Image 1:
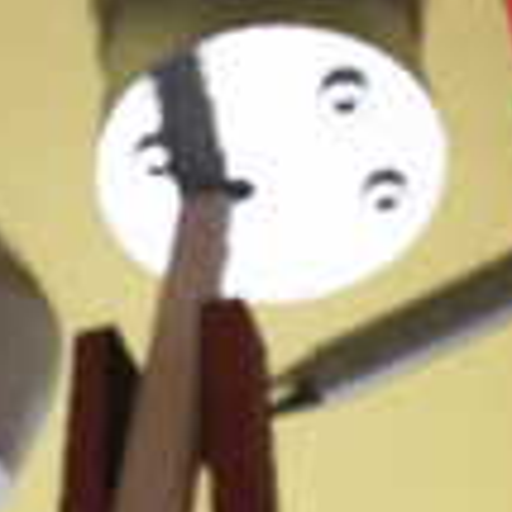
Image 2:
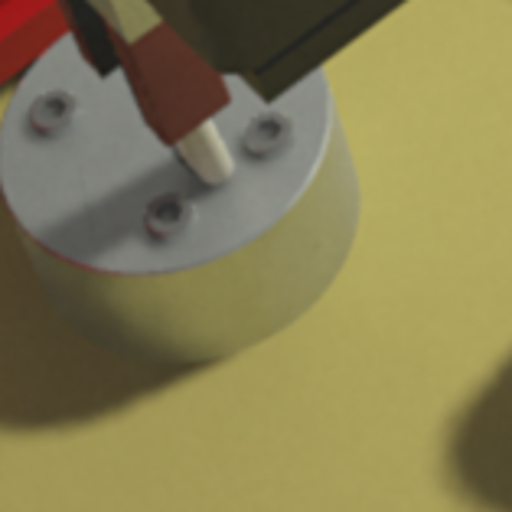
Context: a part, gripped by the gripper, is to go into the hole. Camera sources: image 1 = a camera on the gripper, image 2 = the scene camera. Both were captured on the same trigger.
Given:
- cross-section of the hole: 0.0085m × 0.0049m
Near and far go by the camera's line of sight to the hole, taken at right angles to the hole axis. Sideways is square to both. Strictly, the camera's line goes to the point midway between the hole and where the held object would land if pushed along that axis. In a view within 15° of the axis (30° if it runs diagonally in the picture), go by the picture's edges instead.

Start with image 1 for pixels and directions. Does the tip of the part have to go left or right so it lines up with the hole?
right
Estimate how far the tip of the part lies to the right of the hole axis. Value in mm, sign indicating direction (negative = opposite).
-2.9
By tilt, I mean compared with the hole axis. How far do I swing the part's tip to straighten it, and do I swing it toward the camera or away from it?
4°, toward the camera
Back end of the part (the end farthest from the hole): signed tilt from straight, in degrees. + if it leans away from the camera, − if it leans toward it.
-4°
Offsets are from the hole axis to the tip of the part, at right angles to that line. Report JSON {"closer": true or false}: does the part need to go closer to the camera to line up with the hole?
{"closer": true}
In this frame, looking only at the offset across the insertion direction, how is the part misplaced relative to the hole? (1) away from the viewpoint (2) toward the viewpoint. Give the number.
1
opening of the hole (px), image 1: x=226, y=194
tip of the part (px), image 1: x=205, y=209
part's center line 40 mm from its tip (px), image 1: x=168, y=430
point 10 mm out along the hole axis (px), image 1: x=230, y=244
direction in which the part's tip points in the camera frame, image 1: [0.11, -0.50, 0.86]
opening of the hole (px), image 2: x=196, y=153
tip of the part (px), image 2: x=208, y=159
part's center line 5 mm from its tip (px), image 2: x=199, y=142
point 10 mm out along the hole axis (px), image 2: x=180, y=111
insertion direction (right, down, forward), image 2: [0.07, 0.65, 0.76]
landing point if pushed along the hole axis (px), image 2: x=210, y=166
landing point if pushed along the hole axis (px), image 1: x=204, y=201
